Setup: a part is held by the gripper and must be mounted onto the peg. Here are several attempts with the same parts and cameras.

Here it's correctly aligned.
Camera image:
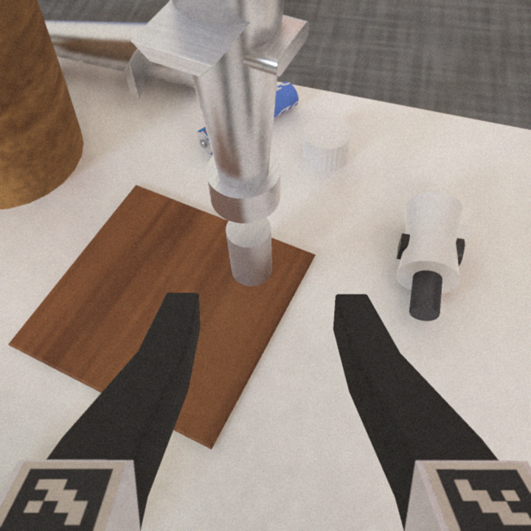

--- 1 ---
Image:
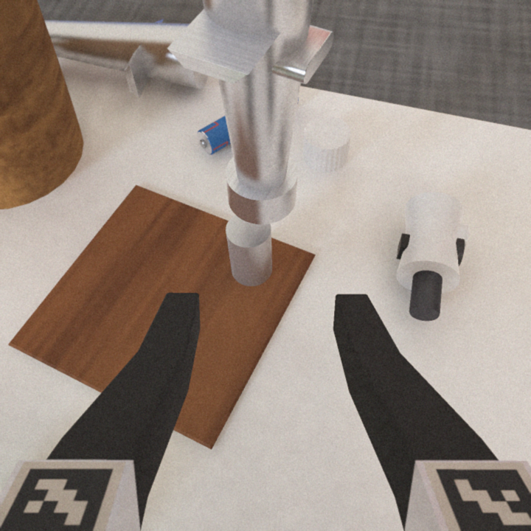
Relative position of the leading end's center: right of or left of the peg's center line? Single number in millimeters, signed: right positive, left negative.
4.6

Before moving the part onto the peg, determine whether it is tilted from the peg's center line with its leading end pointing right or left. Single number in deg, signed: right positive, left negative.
-1.0

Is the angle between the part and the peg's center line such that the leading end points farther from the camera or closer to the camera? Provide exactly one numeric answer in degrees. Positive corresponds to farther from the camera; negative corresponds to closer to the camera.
-0.1

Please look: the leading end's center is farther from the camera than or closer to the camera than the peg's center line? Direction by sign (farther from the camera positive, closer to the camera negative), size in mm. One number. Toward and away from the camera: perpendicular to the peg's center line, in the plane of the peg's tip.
2.1

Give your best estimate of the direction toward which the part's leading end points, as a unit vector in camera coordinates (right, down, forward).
[0.01, 0.54, 0.84]

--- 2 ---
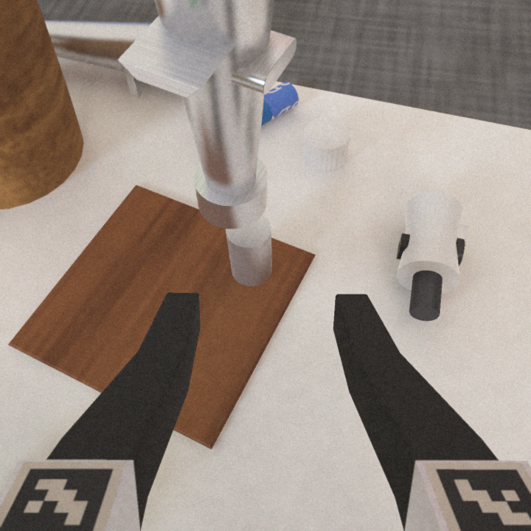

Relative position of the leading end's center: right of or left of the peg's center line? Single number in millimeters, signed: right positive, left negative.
-3.8

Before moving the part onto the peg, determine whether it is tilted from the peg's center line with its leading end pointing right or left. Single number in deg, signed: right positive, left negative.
-1.1

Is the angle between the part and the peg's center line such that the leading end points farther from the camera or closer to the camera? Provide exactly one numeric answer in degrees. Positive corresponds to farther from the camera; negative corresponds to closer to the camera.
2.4

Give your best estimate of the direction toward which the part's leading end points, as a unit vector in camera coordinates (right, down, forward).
[0.00, 0.51, 0.86]

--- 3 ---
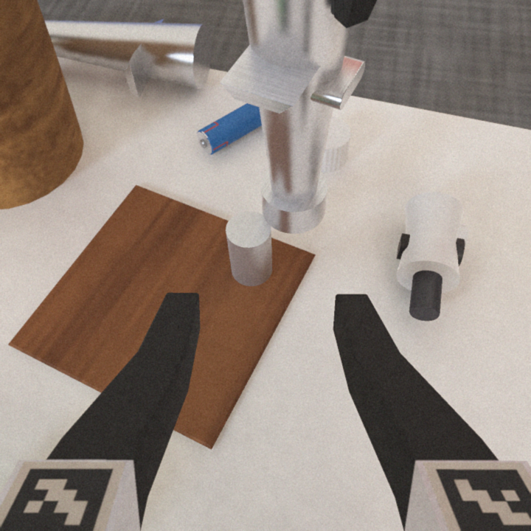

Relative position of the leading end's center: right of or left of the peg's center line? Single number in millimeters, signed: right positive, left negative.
14.0

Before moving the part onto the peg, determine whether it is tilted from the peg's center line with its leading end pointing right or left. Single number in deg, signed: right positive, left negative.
0.0

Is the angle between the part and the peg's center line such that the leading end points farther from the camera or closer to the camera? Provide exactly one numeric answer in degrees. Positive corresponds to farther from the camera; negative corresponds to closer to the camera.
0.0

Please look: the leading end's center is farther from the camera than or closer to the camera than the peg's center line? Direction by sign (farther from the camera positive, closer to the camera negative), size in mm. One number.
7.2

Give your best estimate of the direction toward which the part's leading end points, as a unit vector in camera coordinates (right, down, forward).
[0.03, 0.54, 0.84]

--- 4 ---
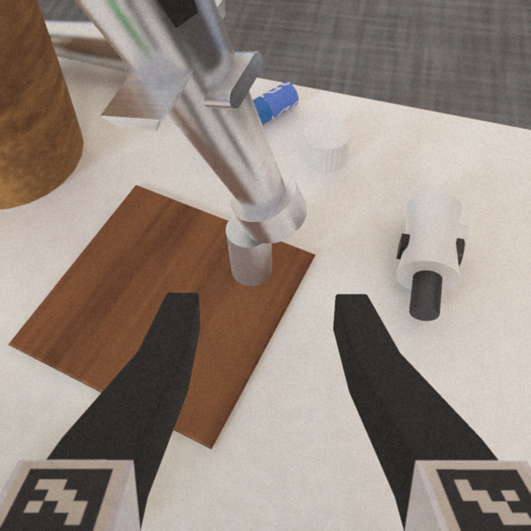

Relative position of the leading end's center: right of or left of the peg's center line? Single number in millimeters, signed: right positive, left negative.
8.4

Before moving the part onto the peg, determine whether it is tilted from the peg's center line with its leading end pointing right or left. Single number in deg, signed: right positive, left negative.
19.3

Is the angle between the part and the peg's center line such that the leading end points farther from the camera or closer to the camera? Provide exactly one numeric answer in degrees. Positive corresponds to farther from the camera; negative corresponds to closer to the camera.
-2.5

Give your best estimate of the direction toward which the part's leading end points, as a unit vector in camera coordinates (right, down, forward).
[0.36, 0.53, 0.77]

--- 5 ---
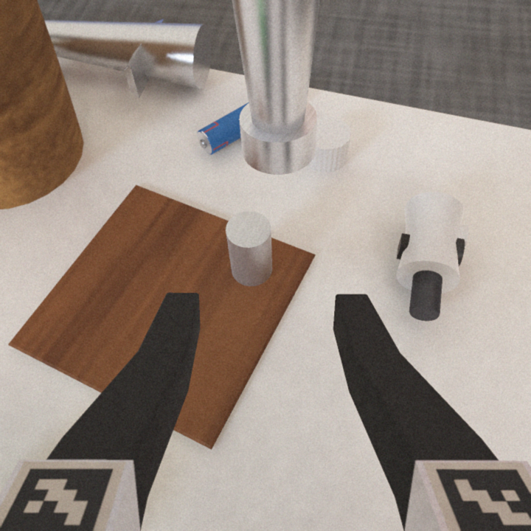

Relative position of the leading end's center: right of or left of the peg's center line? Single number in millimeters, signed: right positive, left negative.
9.7

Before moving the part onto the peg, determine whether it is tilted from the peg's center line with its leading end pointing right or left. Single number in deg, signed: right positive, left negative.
0.3

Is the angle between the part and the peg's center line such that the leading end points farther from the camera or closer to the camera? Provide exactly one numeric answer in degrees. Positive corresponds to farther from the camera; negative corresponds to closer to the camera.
-5.3

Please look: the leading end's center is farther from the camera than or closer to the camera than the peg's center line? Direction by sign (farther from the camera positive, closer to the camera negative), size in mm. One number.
5.6

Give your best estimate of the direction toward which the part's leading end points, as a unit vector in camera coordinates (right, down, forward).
[0.03, 0.62, 0.79]

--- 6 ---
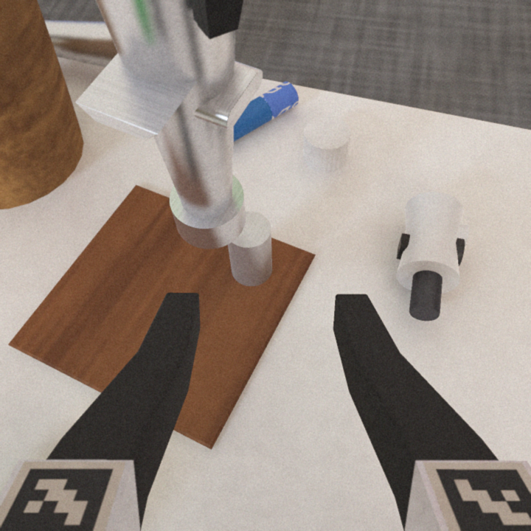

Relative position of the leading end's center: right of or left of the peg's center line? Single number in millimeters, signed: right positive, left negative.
-10.4

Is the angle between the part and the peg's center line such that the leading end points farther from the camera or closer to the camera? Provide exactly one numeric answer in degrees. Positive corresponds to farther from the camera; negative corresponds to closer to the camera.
4.6

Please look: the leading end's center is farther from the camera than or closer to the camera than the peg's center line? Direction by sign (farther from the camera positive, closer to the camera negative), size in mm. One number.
-4.0

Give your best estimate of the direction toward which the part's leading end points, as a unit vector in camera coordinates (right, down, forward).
[0.02, 0.47, 0.88]

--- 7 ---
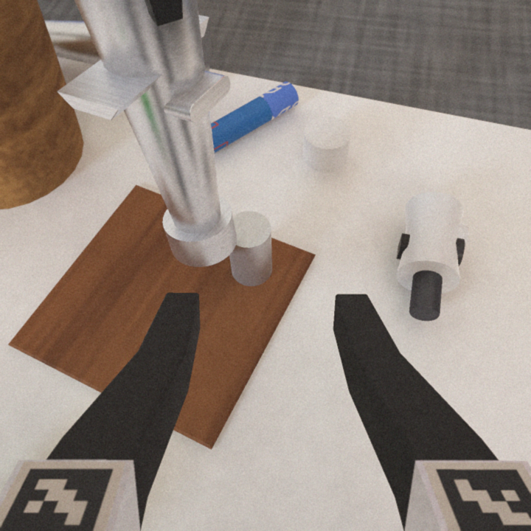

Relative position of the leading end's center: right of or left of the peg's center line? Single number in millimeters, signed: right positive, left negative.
-13.6

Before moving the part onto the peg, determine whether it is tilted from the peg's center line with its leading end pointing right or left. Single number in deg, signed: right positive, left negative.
3.2

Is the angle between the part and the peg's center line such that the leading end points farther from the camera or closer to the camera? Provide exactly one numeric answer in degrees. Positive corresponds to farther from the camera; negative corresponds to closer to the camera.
-8.9

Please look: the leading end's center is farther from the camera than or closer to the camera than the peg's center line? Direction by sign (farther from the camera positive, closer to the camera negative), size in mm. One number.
-3.9

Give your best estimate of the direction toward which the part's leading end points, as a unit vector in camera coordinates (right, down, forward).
[0.10, 0.65, 0.75]
